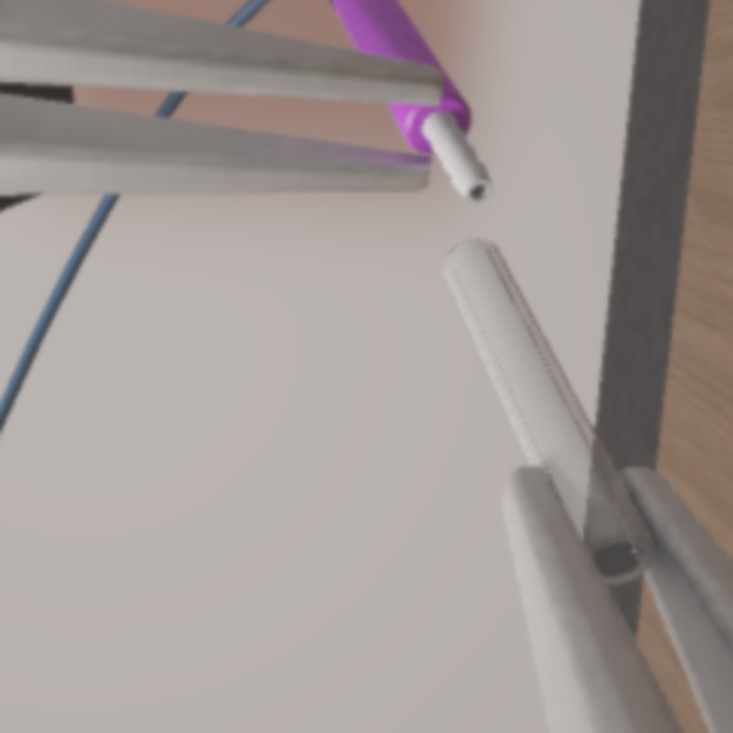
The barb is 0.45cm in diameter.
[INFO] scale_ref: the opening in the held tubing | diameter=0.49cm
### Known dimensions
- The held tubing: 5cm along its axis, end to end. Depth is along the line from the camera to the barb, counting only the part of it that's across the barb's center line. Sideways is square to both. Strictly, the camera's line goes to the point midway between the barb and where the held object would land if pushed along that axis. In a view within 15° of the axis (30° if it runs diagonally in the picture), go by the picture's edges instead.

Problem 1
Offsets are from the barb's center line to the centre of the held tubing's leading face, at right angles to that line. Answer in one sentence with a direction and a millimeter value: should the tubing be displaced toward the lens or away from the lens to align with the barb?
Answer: It should be displaced 6.9 mm toward the lens.
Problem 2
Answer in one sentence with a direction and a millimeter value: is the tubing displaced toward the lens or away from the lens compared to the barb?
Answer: It is displaced 6.9 mm away from the lens.
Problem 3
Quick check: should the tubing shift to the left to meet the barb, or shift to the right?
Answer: It should shift to the right.
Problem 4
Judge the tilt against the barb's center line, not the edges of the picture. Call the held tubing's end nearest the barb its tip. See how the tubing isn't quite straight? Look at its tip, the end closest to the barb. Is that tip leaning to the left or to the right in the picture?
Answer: Right
